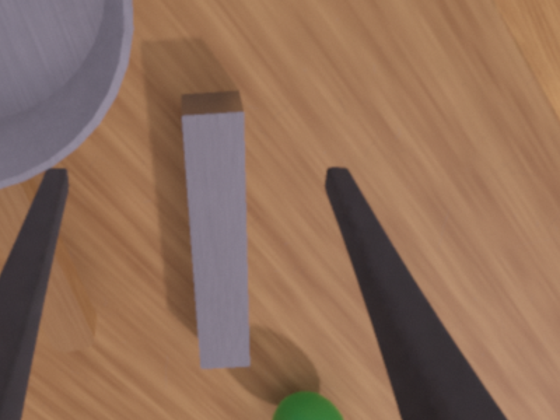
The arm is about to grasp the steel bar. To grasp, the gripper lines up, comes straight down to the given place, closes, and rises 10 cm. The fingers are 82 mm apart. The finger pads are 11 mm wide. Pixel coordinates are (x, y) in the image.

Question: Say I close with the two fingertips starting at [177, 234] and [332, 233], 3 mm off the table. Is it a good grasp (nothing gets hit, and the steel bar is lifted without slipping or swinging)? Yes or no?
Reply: Yes
